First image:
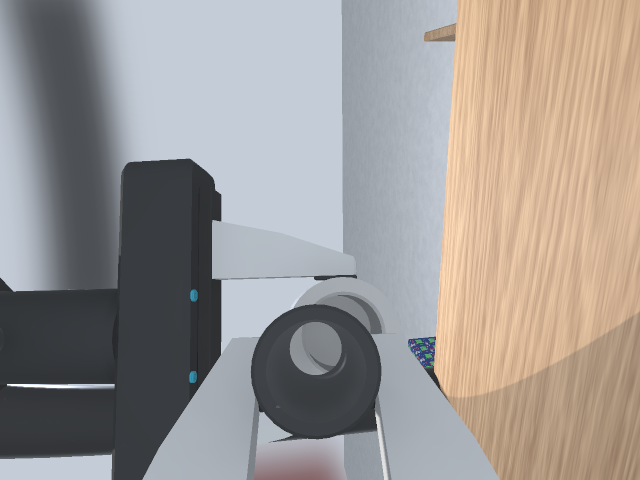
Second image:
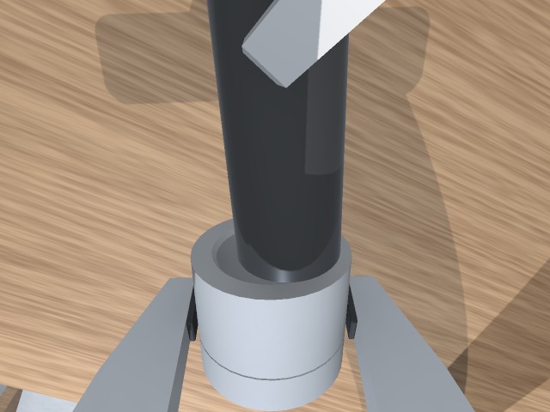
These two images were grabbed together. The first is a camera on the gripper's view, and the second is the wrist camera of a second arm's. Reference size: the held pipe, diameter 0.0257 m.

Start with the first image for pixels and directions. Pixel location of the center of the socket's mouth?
[344, 334]
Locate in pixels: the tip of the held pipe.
[315, 348]
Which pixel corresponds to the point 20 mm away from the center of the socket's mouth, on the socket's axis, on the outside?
[351, 338]
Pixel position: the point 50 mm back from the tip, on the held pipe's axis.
[315, 357]
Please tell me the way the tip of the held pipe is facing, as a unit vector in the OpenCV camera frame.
[-0.01, 0.18, 0.98]
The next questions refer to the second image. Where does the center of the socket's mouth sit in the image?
[271, 248]
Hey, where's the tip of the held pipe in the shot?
[288, 248]
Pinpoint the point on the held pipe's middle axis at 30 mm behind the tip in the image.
[283, 134]
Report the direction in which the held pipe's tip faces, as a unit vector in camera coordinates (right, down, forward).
[0.05, 0.86, 0.50]
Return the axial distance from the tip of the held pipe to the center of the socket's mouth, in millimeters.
7 mm
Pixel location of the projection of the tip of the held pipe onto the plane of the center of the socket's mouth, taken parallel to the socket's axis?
[288, 273]
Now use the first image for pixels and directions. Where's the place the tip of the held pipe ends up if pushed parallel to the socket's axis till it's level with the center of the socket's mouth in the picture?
[314, 346]
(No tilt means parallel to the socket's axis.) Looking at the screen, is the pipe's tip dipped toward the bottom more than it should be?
Yes
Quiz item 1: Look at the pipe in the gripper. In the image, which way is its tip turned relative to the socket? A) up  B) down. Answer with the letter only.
B
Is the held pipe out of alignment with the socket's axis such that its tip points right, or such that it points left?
Right
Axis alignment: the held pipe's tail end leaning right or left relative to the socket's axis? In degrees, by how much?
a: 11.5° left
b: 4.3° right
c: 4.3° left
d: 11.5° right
c
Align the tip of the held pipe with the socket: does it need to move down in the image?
No
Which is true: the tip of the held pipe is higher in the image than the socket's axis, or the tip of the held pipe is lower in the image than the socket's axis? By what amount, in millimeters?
Lower, 5 mm
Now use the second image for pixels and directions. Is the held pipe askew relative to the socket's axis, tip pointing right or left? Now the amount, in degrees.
Right, 2.6°
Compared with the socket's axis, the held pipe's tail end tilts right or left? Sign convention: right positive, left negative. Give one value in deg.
-2.6
